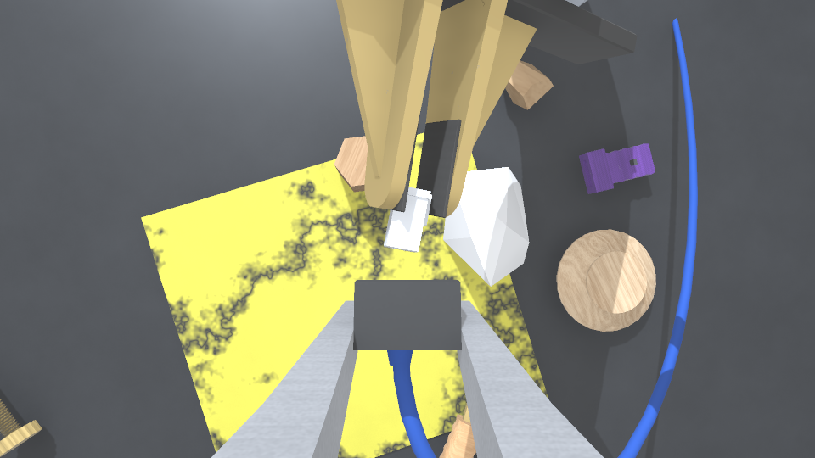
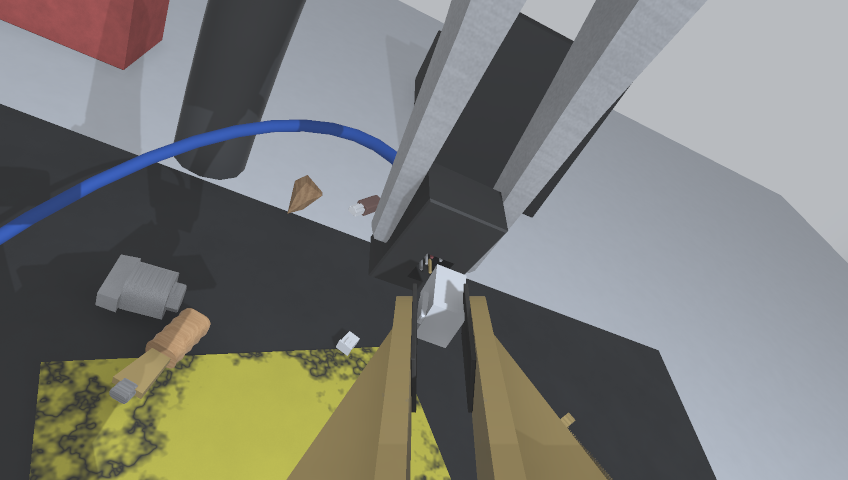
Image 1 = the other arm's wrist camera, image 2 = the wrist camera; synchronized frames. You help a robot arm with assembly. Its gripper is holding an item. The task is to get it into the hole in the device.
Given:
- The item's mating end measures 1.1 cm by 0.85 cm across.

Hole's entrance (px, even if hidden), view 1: [400, 284]
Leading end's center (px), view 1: [400, 249]
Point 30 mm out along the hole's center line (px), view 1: [400, 180]
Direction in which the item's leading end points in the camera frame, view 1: [-0.18, 0.98, -0.06]
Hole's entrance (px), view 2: [430, 270]
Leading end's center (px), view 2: [443, 283]
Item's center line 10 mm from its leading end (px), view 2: [441, 308]
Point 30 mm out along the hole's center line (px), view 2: [434, 362]
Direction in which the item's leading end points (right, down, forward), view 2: [0.08, -0.60, 0.80]
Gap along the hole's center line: 9.1 mm
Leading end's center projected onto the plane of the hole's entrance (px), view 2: [441, 257]
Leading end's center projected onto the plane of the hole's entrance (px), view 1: [400, 283]

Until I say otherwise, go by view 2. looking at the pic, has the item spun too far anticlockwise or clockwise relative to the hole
anticlockwise

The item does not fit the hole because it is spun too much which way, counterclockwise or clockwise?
counterclockwise

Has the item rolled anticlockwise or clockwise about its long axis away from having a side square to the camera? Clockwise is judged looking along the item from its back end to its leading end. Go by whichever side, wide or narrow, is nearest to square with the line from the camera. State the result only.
Clockwise

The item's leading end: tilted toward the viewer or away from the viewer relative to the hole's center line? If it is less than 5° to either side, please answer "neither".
Away

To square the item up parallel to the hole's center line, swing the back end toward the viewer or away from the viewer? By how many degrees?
Away, 10.5°

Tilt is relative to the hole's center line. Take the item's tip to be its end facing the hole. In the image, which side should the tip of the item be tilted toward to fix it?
Left

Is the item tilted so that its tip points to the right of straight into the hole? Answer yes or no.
yes

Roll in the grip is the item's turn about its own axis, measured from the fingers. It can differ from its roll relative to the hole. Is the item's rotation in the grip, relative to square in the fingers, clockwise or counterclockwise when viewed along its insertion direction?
Clockwise

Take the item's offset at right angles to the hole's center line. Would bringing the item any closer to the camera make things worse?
Yes

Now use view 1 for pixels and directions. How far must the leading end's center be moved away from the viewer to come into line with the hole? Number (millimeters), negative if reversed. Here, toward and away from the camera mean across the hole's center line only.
6.3

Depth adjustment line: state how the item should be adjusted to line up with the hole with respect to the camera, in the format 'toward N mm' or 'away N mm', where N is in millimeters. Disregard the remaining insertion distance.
away 6.3 mm
